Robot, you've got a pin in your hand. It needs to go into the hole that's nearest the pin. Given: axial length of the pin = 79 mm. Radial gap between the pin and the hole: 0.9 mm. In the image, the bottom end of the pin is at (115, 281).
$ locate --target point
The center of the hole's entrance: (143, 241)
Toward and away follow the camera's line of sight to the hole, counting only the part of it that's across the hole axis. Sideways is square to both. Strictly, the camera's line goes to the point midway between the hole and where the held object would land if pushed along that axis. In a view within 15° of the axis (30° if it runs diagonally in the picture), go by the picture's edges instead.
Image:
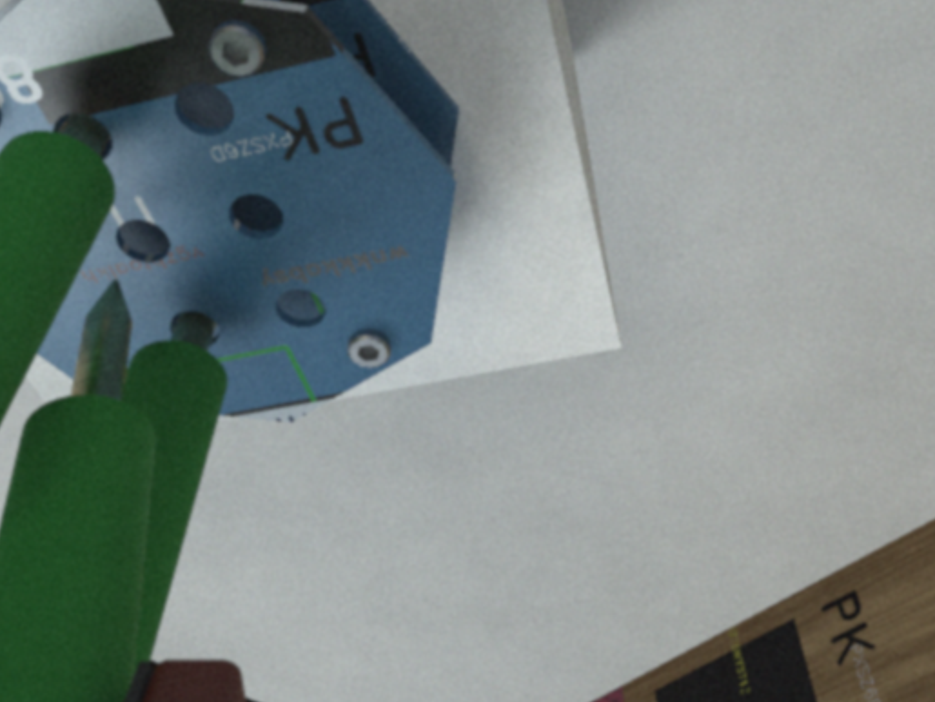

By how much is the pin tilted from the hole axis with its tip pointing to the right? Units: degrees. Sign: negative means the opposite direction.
-9

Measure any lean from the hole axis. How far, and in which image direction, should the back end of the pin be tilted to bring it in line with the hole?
9° to the left

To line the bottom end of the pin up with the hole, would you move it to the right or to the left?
Right

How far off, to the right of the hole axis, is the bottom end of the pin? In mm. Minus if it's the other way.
-1.1

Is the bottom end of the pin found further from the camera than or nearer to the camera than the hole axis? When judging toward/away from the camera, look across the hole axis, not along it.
Further

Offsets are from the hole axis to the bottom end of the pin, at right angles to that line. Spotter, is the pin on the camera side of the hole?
No

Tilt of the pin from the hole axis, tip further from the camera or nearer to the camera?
Further

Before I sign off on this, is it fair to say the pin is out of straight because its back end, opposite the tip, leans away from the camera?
No
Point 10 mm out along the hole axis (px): (123, 285)
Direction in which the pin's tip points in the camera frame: [-0.18, -0.63, 0.76]
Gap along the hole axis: 9.1 mm
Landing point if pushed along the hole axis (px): (133, 241)
